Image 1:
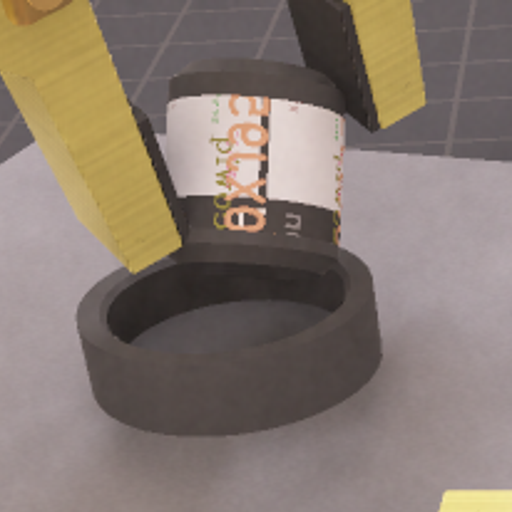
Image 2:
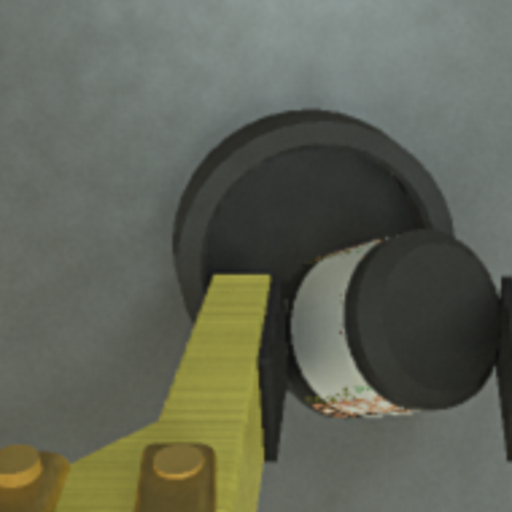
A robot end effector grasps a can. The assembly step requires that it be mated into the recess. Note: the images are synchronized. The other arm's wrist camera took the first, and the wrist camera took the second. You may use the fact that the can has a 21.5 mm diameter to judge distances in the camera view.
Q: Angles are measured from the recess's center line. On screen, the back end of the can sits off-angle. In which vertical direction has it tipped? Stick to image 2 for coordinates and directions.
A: Up
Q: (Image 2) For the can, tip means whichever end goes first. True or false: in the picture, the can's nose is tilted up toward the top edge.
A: False
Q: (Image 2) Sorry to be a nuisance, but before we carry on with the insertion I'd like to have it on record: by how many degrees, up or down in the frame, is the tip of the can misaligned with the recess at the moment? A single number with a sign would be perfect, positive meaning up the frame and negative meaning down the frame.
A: -21.6°
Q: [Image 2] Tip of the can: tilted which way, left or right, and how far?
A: 22.6° to the left
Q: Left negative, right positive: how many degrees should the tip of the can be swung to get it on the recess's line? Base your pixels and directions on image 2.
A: 22.6°
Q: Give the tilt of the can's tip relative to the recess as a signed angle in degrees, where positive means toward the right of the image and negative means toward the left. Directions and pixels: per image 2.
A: -22.6°
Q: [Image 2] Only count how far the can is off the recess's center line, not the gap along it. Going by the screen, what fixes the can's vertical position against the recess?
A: Bring it higher
